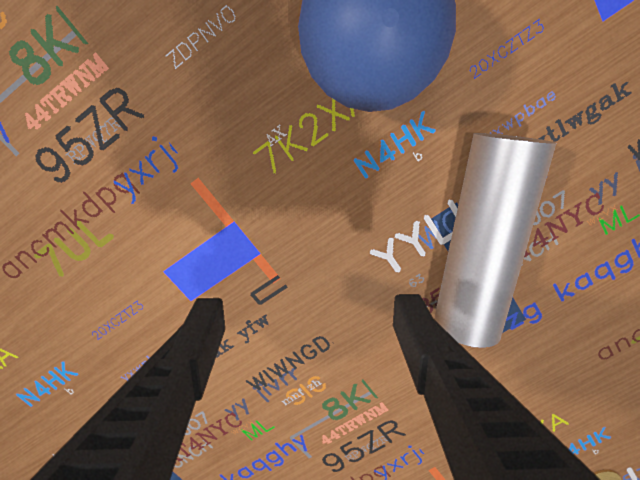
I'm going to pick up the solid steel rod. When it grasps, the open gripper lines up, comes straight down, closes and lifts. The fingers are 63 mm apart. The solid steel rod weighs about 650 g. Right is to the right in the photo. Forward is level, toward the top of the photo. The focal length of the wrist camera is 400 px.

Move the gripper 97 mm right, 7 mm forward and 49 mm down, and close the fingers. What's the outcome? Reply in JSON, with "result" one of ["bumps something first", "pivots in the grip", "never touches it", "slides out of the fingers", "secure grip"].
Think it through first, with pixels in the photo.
Open fingertips: [442, 247] and [569, 245]
Their height above the table: 13 mm
Way in: clear.
The fingers overlap it by 20 mm from their tips.
Width at the pads: 33 mm
Once gripped, the pads press on it head-on.
Weight: about 650 g
Center of mass: [487, 241], 4 mm horizontally from the middle of where it's gripped
The pads can hold that.
Answer: {"result": "secure grip"}

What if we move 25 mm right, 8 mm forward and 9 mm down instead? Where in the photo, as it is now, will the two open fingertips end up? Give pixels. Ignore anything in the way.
[292, 283] and [453, 280]

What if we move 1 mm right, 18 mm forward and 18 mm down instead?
[231, 251] and [388, 249]

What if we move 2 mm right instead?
[230, 314] and [399, 311]

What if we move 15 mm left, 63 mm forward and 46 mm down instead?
[197, 129] and [346, 128]

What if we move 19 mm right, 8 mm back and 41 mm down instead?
[282, 282] and [414, 280]

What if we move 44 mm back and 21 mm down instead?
[241, 374] and [377, 371]

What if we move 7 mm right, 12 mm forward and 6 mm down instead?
[243, 276] and [410, 273]

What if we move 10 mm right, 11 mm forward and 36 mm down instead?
[261, 251] and [400, 249]
